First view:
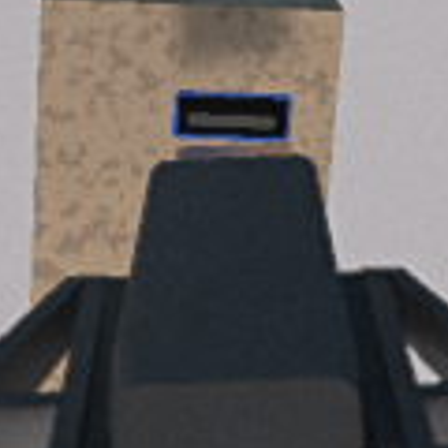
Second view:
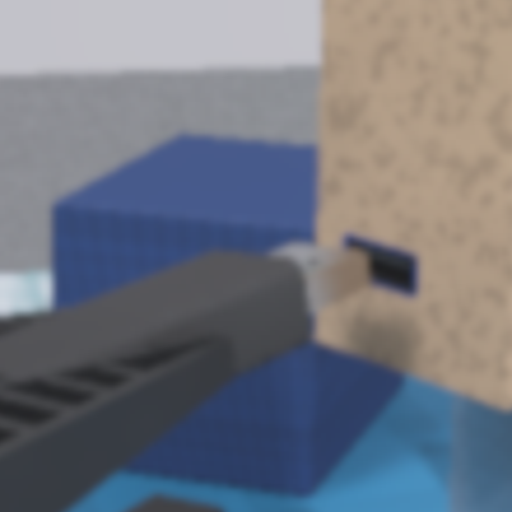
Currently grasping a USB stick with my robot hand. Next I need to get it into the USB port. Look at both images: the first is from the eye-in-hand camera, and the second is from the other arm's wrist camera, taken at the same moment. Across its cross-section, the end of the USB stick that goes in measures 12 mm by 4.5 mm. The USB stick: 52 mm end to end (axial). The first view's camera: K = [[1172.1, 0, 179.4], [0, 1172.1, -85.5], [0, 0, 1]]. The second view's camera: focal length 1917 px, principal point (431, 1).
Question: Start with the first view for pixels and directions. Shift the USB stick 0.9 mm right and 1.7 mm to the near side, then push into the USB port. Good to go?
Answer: No. Tilt the USB stick's rear end 4° right and 6° to the far side, pivoting on its tip. Twist it 7° clockwise, as seen from its rear end. Then make that move, and slide it straight in.
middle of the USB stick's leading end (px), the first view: (234, 164)
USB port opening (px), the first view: (232, 116)
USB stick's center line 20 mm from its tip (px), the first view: (235, 242)
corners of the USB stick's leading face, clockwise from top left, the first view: (175, 146), (291, 140), (293, 182), (178, 188)
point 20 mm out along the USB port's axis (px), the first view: (250, 197)
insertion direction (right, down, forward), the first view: [-0.04, -0.21, 0.98]
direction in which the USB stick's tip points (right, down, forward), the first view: [0.04, -0.13, 0.99]
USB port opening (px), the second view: (379, 265)
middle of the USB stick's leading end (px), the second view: (332, 264)
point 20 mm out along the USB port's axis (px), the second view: (256, 298)
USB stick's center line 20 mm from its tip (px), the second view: (213, 316)
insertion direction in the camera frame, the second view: [0.69, -0.09, 0.71]
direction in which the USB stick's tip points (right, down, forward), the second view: [0.63, -0.19, 0.76]
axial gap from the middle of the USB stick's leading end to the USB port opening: 8.5 mm
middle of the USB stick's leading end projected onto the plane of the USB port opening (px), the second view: (382, 251)
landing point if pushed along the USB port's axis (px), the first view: (227, 132)
